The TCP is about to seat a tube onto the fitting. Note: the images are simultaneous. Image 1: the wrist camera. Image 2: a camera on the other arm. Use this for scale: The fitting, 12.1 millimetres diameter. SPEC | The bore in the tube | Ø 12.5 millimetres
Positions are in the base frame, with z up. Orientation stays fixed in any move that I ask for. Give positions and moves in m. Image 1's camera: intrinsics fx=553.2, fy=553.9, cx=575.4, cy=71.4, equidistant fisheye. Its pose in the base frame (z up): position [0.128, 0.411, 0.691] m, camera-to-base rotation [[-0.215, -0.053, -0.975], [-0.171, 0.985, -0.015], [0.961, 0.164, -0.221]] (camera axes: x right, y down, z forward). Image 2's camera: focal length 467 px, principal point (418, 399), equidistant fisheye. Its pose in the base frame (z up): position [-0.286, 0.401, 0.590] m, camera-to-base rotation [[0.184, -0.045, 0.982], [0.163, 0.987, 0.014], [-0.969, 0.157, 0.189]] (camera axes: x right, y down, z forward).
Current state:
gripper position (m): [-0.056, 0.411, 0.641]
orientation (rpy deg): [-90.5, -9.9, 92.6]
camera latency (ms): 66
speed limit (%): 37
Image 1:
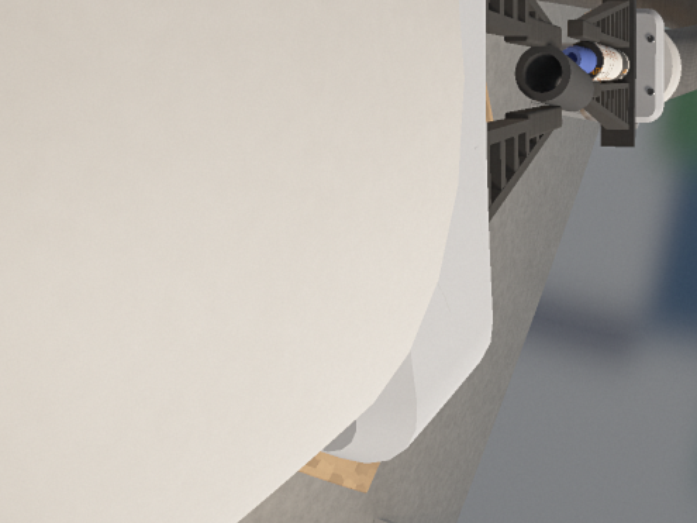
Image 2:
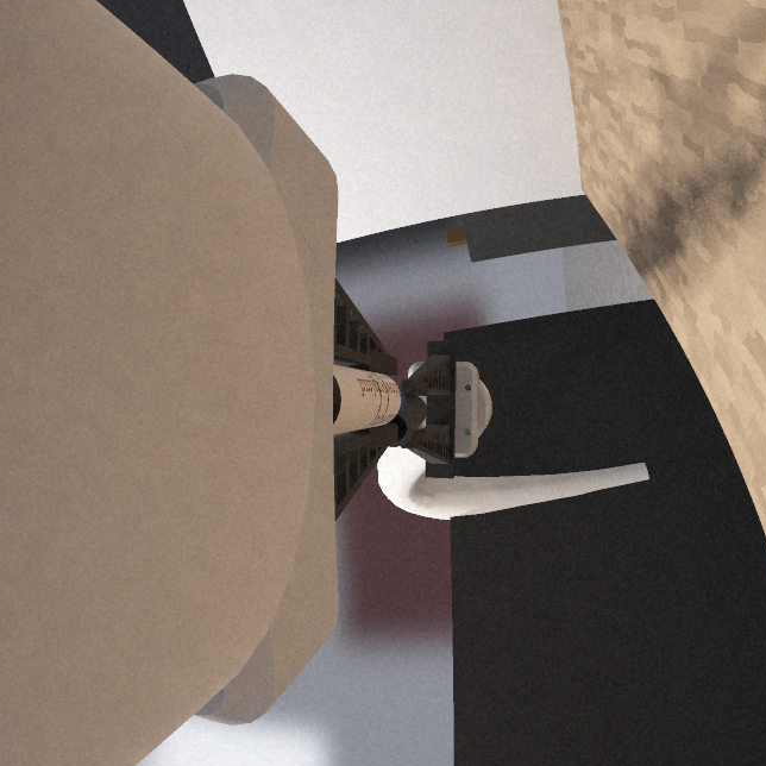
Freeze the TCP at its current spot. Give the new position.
[-0.056, 0.411, 0.641]
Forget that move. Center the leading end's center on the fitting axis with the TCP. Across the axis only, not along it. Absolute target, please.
[-0.055, 0.399, 0.636]
